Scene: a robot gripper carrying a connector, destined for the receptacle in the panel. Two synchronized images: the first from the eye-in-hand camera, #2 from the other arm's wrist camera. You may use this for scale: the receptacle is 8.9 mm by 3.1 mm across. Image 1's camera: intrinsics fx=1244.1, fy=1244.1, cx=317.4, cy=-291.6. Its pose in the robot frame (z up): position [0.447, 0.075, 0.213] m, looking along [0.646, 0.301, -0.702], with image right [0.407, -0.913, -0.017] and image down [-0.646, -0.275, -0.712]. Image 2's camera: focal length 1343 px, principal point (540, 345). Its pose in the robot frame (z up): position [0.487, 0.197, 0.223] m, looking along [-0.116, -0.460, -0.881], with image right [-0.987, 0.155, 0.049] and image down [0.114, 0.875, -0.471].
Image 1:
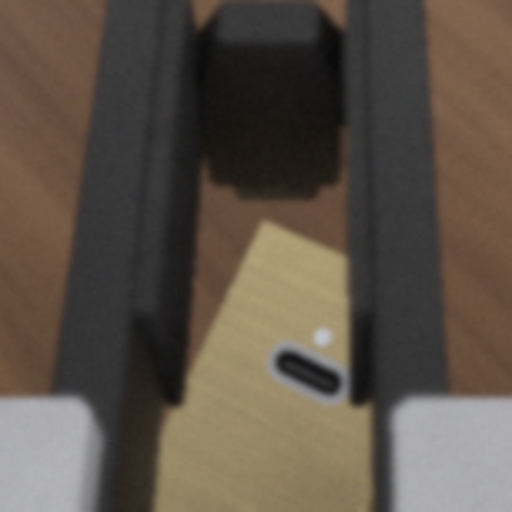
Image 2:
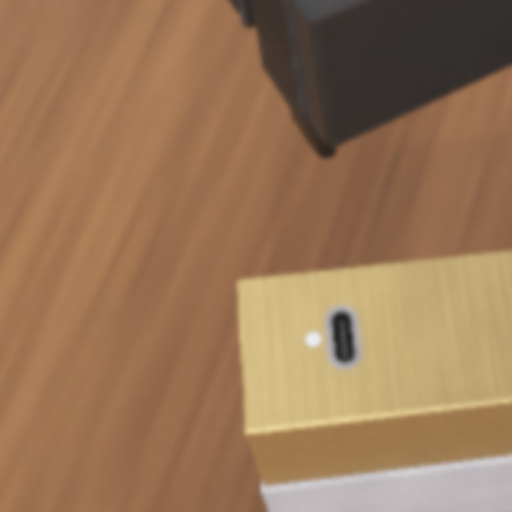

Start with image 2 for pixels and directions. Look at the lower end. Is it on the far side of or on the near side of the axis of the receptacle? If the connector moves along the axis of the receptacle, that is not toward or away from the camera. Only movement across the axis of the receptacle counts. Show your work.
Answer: Image 2: lower end at (314, 133), receptacle at (343, 337)
Image 1: lower end at (277, 188), receptacle at (308, 372)
Let g be the gap along the axis, d the offset away from image 2's camera, and s the offset to the right in image 2
s ≈ 0.6 mm
In image 2 it looks 23.3 mm out along the axis: 0.48 g + 0.88 d = 23.3
In image 1 it looks 15.6 mm out along the axis: 0.3 g - 0.41 d - 0.86 s = 15.6
Solving: g = 51.5 mm, d = -1.6 mm
=> near side
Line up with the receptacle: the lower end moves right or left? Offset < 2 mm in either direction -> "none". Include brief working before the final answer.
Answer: Lower end at (314, 133), receptacle at (343, 337)
Gap along the axis ≈ 51.4 mm
Pushed straight in, it lands at (348, 346)
Its miss has a component of 3.9 px right
Scale that way ≈ 6.81 px/mm
Offset = 3.9 / 6.81 = 0.6 mm
=> none
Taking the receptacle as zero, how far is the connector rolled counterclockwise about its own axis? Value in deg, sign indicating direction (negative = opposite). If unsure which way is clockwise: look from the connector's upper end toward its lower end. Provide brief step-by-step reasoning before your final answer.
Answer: Across its lower end, its midline runs from (304, 138) to (323, 129)
Matched to the receptacle, that would run from (303, 134) to (325, 133)
So it's rolled about 24° counterclockwise
=> +24
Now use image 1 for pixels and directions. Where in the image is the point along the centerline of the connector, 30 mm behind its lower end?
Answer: (269, 30)
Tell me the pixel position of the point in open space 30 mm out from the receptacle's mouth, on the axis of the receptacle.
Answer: (302, 277)
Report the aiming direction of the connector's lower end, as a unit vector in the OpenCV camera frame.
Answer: [0.00, 0.69, 0.72]
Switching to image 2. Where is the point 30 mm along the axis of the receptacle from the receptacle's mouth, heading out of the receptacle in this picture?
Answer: (324, 225)
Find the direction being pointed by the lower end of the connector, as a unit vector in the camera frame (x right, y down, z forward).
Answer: [-0.07, 0.50, 0.86]
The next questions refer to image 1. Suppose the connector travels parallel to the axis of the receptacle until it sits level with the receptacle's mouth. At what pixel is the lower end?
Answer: (293, 371)
